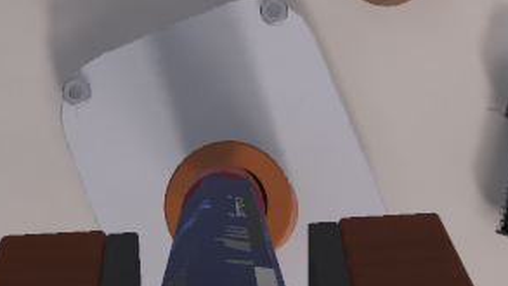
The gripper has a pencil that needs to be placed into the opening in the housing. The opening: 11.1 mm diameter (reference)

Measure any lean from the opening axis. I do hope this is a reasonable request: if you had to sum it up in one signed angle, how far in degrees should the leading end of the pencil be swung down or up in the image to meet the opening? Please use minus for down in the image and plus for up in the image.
-7°

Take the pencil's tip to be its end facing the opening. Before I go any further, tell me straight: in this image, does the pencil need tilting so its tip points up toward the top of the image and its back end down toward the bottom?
No

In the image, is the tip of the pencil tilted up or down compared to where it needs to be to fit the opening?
up

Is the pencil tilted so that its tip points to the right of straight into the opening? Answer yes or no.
no
